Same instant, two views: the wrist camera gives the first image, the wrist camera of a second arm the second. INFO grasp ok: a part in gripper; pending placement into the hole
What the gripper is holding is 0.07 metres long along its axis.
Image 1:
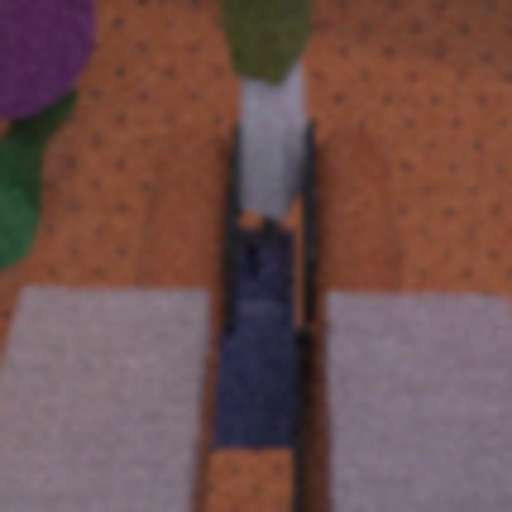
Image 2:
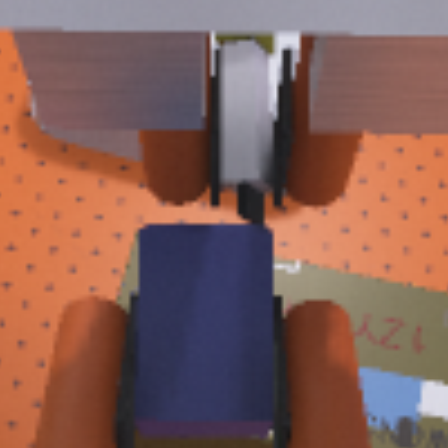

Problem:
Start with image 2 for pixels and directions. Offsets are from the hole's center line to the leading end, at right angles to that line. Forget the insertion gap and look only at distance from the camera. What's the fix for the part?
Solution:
Move it toward the camera.

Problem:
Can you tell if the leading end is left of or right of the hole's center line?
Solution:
Right

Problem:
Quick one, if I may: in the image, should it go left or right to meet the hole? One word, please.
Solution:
left

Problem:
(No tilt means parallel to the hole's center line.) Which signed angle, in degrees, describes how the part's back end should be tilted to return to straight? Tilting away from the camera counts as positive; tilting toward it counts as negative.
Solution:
+4.7°

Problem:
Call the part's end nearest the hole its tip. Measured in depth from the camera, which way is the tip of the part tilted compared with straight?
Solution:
Away from the camera

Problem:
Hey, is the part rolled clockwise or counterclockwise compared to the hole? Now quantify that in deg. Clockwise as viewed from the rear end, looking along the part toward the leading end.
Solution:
Hard to tell from this view: probably between 38.0° clockwise and 9.0° clockwise. A closer look or another angle would help.
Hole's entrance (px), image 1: [250, 260]
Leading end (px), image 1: [276, 219]
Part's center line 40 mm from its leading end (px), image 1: [269, 8]
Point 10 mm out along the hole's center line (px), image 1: [250, 211]
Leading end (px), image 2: [250, 220]
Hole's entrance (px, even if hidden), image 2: [227, 240]
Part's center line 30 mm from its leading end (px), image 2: [245, 55]
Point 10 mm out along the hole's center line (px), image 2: [228, 184]
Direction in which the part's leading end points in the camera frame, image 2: [0.02, 0.99, -0.16]
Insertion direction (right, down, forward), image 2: [-0.01, 0.97, -0.24]
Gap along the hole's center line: 5.1 mm
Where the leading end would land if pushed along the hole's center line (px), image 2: [250, 248]
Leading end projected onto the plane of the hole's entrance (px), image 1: [276, 244]
